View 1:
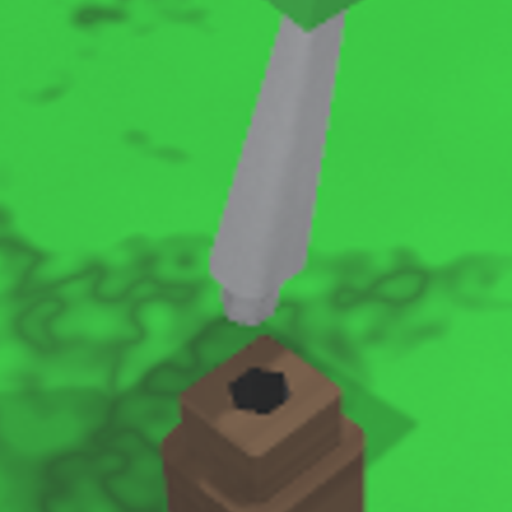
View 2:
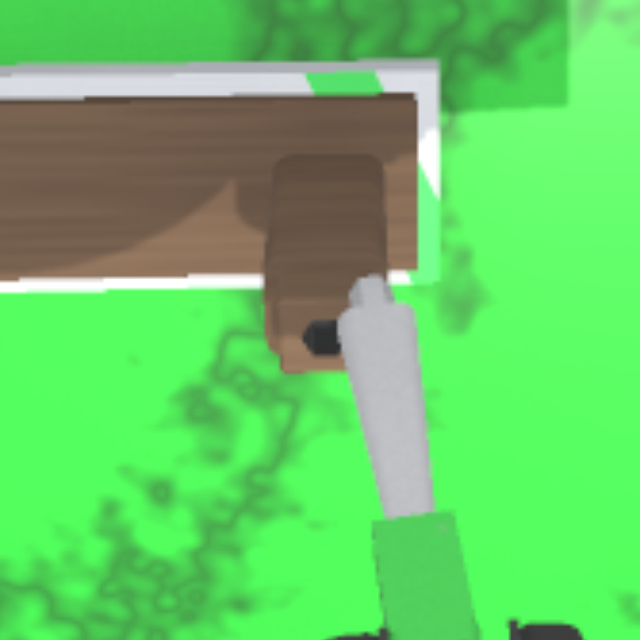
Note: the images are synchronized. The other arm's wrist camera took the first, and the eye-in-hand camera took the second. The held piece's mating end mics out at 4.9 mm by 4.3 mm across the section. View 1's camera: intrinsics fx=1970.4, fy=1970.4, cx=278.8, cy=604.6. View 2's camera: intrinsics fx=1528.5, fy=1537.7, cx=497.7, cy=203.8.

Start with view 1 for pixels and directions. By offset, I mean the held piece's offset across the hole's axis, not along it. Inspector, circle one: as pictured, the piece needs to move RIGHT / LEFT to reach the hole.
Right

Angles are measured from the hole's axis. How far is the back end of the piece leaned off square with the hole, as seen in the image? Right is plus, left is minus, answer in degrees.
11.2°

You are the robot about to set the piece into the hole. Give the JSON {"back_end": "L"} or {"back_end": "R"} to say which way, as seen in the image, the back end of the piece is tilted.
{"back_end": "R"}

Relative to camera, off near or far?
Far

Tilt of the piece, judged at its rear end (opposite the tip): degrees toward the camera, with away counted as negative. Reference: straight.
3.9°
